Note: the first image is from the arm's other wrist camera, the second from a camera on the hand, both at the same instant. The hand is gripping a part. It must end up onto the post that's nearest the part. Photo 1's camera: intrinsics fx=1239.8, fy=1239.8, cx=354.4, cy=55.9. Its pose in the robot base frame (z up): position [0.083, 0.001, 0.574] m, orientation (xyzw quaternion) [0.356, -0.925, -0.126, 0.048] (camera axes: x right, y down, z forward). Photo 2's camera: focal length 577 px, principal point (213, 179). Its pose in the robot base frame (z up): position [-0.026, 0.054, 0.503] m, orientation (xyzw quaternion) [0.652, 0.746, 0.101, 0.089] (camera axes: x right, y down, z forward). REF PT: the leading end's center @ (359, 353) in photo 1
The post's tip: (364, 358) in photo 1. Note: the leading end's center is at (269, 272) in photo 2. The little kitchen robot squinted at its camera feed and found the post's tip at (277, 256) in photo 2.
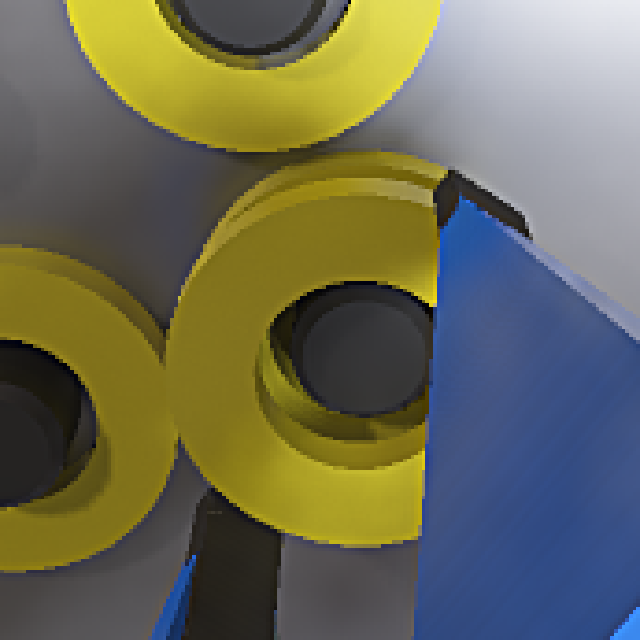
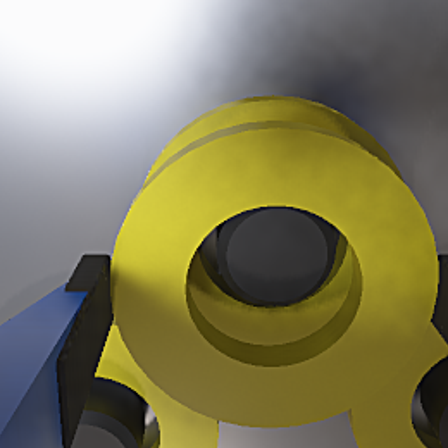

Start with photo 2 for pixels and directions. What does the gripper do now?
It's lined up and straight, so push it straight on.

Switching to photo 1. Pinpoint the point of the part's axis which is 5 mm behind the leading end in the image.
(359, 369)

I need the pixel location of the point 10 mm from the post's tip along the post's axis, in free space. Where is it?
(365, 391)

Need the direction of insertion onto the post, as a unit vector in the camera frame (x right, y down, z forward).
[0.00, -0.27, 0.96]

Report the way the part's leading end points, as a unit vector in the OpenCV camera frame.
[0.01, -0.26, 0.96]

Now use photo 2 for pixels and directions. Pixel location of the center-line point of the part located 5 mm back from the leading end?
(272, 283)

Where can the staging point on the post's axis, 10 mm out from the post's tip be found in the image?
(283, 278)

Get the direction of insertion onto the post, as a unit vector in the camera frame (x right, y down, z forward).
[0.00, -0.27, 0.96]

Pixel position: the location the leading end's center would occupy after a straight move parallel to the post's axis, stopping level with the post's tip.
(268, 265)

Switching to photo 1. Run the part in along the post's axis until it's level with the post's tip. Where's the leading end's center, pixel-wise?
(359, 343)

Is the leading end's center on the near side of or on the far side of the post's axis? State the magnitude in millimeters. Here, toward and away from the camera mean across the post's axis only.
near side, 2 mm

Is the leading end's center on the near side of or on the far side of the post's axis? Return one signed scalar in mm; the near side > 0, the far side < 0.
2
